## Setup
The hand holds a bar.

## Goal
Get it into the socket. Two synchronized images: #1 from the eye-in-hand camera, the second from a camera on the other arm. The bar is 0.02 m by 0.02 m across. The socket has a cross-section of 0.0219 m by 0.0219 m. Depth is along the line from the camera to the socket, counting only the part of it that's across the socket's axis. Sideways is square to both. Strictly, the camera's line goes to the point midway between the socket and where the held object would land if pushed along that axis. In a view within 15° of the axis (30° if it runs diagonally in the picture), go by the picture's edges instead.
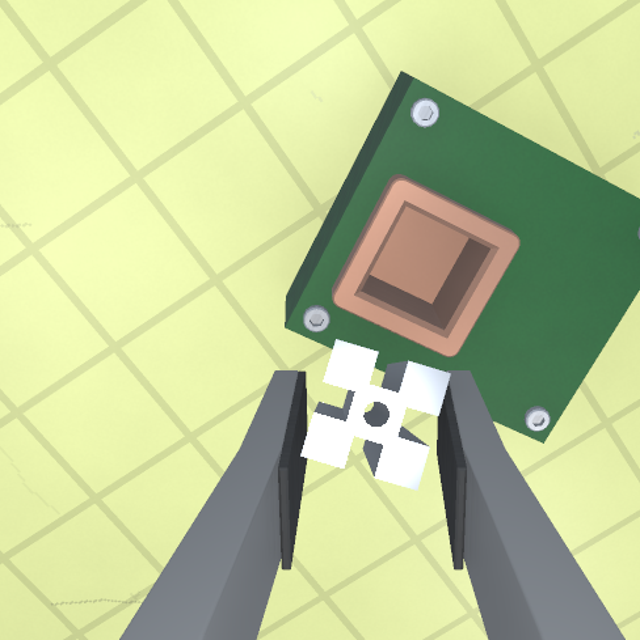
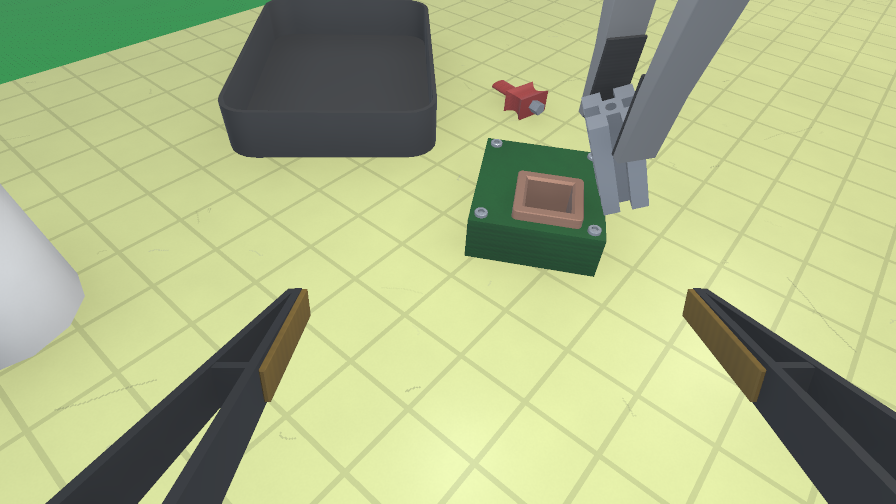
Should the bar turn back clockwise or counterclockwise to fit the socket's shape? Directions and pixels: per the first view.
clockwise
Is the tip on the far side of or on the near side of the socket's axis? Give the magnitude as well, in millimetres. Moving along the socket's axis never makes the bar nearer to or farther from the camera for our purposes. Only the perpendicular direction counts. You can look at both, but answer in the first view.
24.0 mm to the far side
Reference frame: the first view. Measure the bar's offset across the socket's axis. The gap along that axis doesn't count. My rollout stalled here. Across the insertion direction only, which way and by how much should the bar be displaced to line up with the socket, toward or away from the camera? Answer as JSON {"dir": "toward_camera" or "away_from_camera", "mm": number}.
{"dir": "toward_camera", "mm": 24.0}
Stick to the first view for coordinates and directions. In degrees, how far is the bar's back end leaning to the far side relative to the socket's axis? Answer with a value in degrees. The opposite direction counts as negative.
-23.3
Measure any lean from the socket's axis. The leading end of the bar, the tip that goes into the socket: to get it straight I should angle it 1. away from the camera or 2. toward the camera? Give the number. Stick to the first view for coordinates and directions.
2
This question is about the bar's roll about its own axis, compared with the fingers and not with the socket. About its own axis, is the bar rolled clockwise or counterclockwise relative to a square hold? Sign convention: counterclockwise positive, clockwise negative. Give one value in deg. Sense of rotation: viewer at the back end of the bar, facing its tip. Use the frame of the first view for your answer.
-16.6
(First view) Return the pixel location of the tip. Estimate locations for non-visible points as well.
(364, 402)
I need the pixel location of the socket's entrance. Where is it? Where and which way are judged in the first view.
(426, 271)
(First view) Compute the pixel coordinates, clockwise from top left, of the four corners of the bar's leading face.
(334, 348), (418, 373), (393, 458), (309, 432)
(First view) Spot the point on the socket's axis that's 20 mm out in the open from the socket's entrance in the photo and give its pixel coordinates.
(441, 299)
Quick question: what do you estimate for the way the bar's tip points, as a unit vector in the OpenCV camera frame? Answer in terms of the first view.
[-0.05, 0.10, 0.99]
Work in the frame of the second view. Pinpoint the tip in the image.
(621, 194)
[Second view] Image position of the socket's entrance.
(549, 194)
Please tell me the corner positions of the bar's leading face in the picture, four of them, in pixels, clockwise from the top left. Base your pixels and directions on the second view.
(596, 184), (639, 174), (649, 205), (603, 215)
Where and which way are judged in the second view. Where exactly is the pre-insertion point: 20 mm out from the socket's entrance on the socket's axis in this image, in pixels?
(557, 159)
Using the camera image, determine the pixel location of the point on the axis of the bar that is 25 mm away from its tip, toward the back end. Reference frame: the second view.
(617, 157)
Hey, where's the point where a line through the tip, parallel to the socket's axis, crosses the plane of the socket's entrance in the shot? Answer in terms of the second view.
(618, 203)
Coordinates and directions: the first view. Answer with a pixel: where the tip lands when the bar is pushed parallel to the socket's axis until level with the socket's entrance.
(362, 392)
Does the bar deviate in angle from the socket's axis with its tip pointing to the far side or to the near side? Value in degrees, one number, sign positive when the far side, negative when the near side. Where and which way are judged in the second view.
16.3
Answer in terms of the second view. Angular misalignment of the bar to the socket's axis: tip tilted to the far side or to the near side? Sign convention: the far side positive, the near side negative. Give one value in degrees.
16.3
